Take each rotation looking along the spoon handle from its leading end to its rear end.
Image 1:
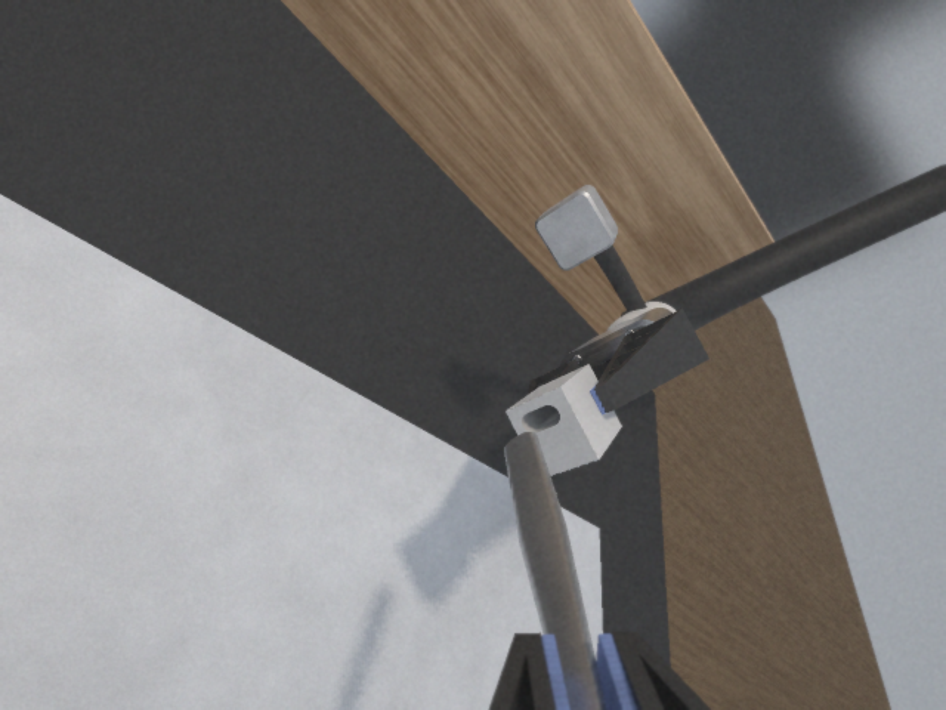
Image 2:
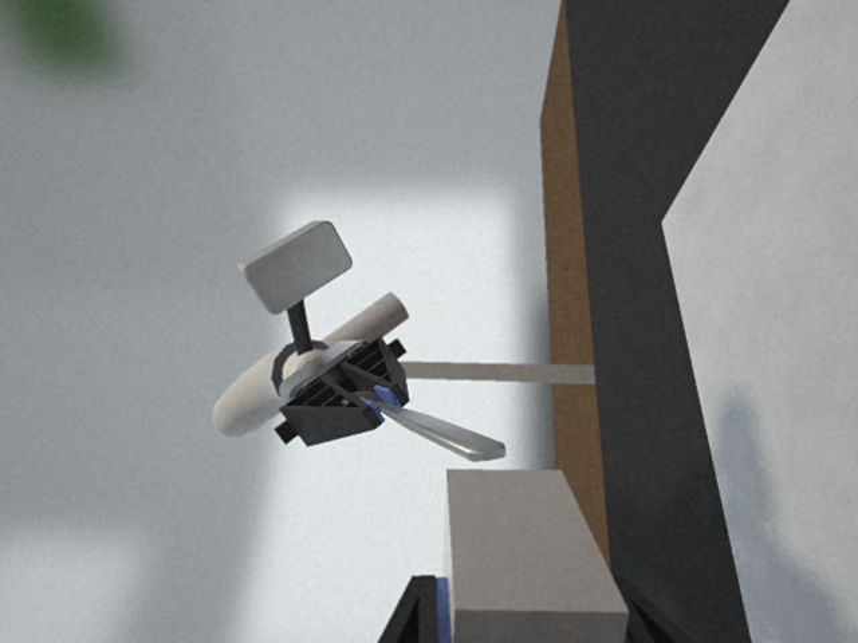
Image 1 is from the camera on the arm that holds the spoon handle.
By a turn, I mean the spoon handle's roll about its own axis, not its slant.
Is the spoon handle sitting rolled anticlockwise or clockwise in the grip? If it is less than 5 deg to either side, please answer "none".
Clockwise
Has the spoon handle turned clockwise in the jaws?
Yes
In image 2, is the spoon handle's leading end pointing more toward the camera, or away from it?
Toward
